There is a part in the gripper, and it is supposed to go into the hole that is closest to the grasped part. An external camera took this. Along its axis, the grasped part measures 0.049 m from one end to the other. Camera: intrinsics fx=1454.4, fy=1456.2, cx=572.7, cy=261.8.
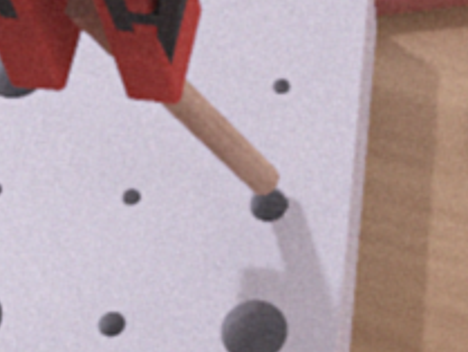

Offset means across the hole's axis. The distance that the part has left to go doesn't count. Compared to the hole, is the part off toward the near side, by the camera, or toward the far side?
Toward the far side, 1.4 mm.
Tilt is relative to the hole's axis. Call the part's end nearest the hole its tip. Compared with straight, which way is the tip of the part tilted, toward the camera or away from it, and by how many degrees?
Toward the camera, 8°
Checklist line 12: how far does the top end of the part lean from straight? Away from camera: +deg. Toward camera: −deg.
8°
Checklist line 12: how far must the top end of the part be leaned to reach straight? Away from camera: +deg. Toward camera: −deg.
-8°
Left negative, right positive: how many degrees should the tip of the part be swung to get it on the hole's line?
-19°
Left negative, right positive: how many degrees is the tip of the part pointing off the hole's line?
19°
